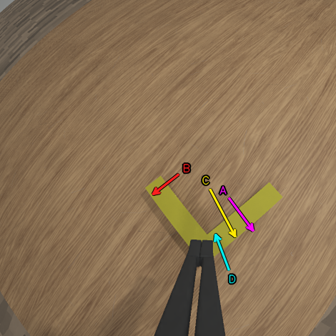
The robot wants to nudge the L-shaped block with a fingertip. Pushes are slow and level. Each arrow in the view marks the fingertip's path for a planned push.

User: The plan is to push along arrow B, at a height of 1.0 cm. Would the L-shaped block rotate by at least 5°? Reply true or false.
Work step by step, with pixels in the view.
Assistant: The push goes from [178, 174] to [153, 193].
In the view, it goes mostly left.
The center of mass is at [210, 218].
The push's line passes above the center of mass.
Pushing left, above the center of mass, turns it counterclockwise.
Answer: true
